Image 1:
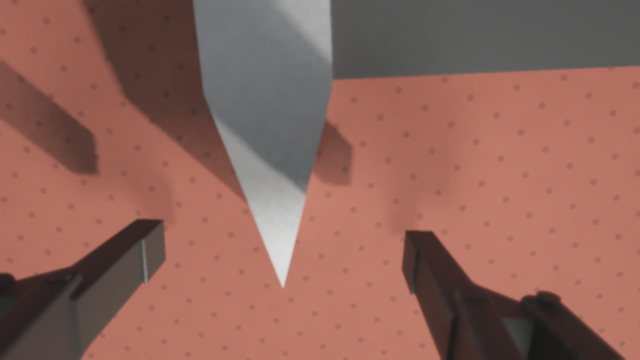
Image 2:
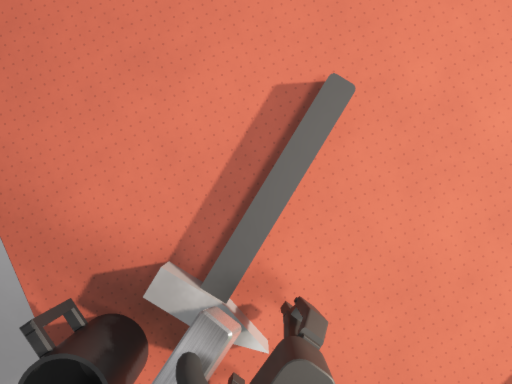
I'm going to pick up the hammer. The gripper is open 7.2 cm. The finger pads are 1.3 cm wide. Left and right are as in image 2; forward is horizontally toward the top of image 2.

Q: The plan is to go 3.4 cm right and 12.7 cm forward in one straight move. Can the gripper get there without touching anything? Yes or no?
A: No
